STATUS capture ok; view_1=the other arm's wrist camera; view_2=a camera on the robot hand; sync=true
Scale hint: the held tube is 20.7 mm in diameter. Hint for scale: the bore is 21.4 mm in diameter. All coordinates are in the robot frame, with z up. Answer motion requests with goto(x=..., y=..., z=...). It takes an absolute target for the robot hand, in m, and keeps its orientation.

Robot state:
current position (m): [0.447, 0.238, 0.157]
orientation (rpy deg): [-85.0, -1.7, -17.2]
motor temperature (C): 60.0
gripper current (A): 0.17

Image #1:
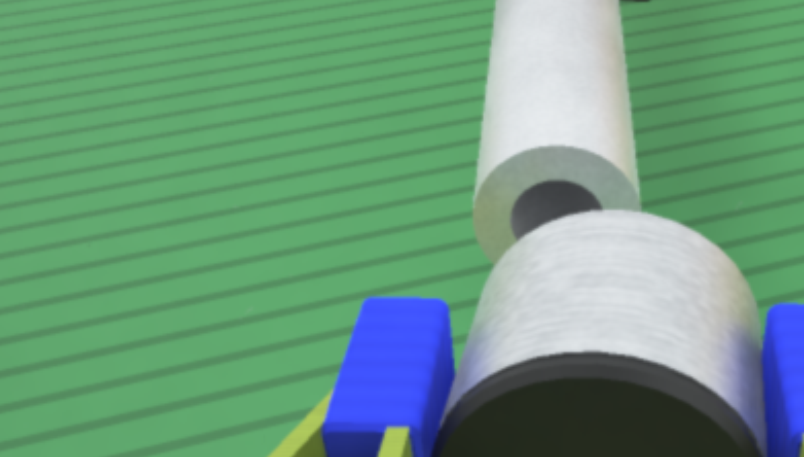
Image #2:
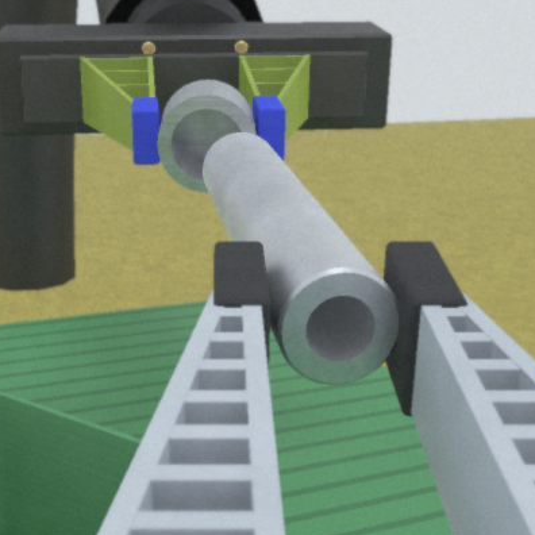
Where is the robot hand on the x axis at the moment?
0.447 m
